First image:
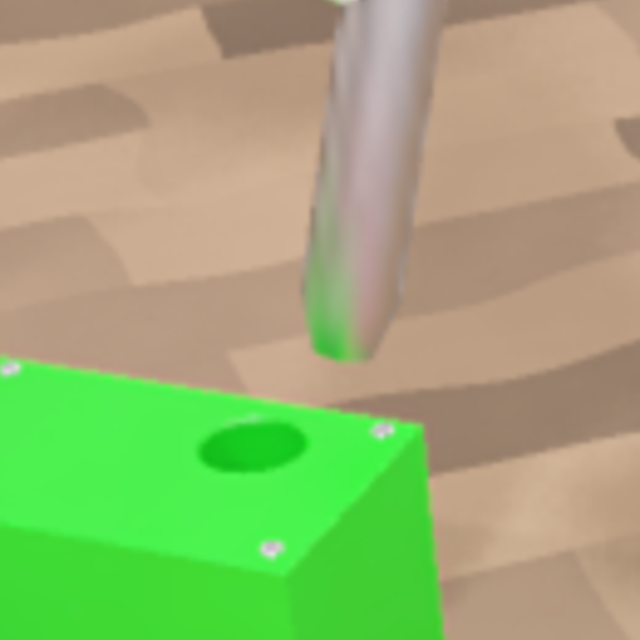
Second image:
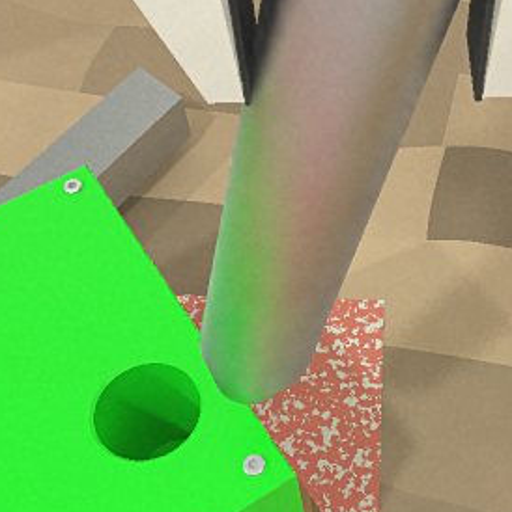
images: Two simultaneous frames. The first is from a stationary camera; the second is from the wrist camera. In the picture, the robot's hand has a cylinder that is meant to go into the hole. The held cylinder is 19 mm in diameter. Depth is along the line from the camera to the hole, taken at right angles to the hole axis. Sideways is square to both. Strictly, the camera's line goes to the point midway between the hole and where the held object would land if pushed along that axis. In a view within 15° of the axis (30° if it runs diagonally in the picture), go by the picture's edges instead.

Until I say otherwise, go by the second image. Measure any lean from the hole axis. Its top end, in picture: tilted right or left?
right

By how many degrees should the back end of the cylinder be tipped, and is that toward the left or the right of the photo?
13°, toward the left.

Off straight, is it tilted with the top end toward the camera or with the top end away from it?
Top toward

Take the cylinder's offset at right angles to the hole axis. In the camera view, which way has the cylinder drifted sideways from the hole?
To the right
